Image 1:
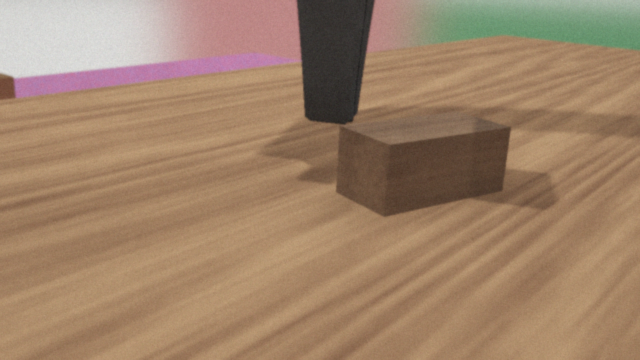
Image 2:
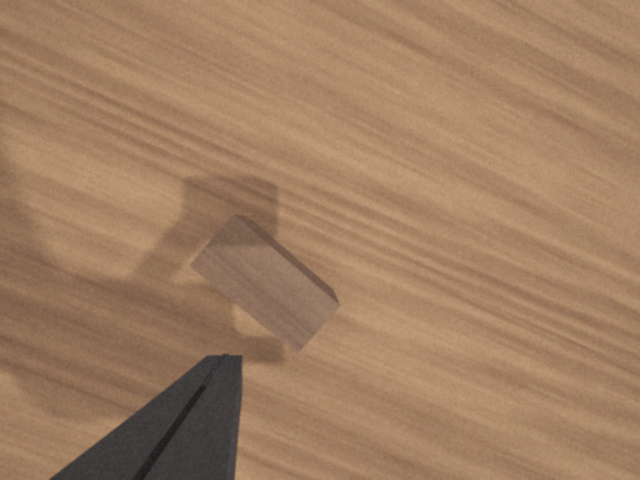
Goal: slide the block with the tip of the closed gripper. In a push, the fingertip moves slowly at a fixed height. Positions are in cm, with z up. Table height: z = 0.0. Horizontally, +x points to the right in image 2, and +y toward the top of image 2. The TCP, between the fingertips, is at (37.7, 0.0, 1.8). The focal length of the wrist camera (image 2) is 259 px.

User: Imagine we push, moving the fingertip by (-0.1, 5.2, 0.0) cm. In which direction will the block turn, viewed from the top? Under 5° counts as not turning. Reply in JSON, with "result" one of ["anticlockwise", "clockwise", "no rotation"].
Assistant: {"result": "clockwise"}

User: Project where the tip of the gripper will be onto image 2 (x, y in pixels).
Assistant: (222, 247)

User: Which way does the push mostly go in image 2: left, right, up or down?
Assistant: up

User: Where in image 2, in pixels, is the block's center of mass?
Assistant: (270, 279)

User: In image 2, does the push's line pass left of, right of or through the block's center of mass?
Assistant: Left of it

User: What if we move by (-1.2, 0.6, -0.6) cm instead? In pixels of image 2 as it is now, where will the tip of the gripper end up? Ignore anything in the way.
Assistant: (201, 352)

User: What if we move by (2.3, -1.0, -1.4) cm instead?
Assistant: (286, 374)

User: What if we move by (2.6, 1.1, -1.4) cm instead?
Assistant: (291, 331)

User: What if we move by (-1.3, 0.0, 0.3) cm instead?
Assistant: (191, 377)
